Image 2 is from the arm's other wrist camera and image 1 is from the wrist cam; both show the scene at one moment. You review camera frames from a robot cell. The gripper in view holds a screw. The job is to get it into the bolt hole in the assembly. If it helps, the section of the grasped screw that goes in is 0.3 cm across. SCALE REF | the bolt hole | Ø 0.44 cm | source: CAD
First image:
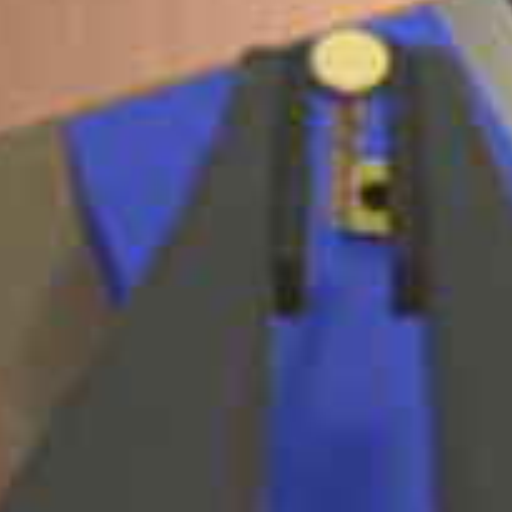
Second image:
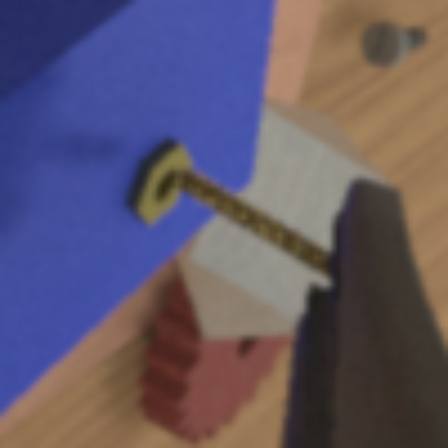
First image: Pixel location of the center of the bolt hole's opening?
(377,196)
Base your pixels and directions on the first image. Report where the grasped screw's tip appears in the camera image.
(337,215)
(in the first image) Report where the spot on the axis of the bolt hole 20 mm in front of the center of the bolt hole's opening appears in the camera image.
(380,79)
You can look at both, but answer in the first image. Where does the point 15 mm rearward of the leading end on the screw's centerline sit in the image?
(344,128)
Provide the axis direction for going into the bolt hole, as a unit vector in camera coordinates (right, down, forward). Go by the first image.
[0.00, 0.60, 0.80]
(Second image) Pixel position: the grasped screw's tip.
(181,176)
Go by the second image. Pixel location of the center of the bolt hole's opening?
(165,185)
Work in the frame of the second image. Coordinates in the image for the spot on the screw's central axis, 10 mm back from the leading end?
(255,220)
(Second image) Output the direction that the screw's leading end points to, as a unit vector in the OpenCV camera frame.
[-0.82, -0.50, 0.27]
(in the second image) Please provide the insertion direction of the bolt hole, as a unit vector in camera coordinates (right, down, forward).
[-0.84, -0.46, 0.29]
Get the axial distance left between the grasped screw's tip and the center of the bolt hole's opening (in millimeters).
4
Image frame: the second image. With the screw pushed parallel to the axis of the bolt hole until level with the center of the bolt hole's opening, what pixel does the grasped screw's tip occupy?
(152,161)
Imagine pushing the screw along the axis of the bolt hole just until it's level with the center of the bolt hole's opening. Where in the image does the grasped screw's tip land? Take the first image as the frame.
(337,236)
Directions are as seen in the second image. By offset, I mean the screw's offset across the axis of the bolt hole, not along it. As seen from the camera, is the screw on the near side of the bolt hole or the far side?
near
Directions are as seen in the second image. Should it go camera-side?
No.
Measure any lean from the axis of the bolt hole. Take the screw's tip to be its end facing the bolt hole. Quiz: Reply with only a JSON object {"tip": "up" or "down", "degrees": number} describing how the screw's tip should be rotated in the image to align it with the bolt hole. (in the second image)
{"tip": "down", "degrees": 2.4}
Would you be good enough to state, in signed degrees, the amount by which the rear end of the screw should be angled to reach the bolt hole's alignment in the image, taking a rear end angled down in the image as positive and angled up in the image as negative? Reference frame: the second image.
-2.4°
